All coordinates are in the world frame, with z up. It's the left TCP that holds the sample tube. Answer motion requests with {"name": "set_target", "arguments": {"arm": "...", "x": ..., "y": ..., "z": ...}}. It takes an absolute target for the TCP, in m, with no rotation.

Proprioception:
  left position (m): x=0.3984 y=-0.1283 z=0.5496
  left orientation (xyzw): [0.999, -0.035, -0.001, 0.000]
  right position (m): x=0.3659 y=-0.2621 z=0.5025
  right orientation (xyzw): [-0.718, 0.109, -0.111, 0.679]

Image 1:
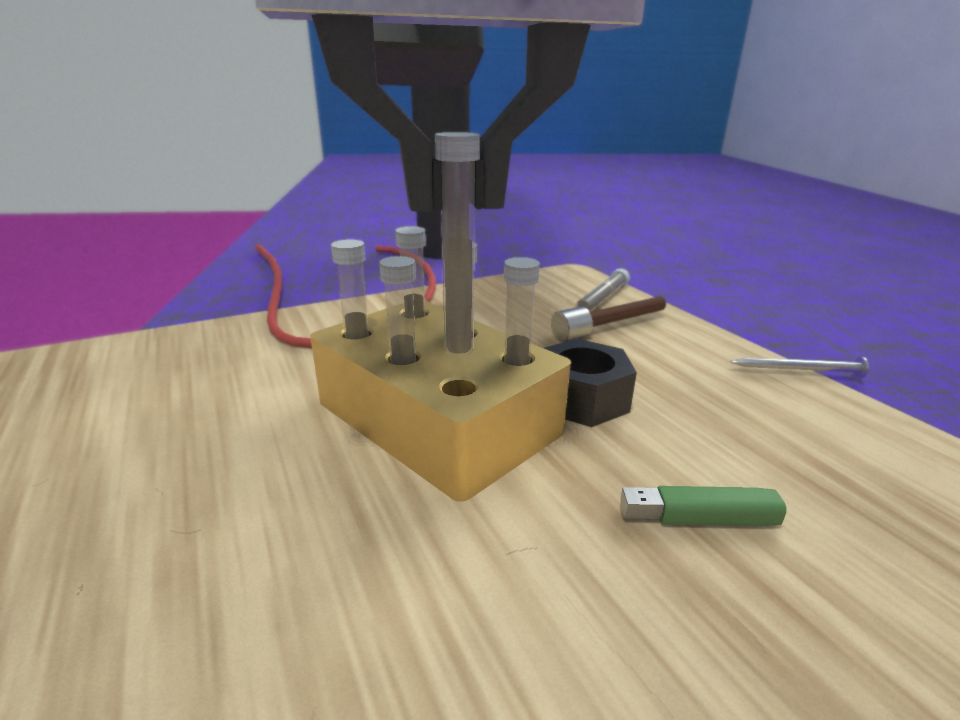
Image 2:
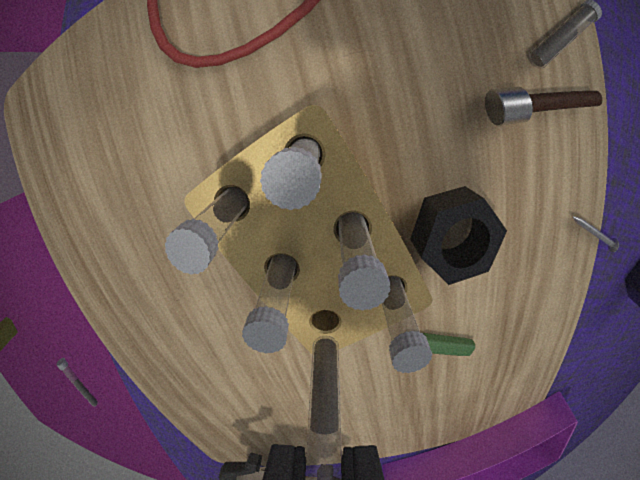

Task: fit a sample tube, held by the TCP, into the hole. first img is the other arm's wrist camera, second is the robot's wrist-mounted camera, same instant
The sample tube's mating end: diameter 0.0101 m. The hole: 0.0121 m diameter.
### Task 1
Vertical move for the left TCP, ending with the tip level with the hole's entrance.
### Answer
{"name": "set_target", "arguments": {"arm": "left", "x": 0.3984, "y": -0.1283, "z": 0.5359}}
